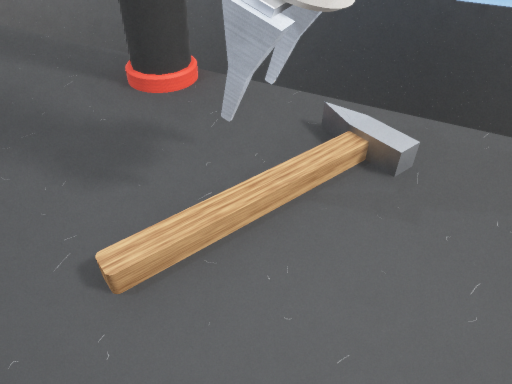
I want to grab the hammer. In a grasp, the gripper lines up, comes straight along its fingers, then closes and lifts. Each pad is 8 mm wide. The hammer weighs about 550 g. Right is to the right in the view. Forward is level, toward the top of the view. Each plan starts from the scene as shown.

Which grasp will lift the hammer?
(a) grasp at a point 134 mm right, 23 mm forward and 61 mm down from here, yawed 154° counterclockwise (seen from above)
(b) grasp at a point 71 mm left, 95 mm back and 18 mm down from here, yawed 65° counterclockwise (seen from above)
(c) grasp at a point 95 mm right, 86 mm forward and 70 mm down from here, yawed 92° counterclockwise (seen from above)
(a)

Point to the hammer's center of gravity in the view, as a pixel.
(356, 146)
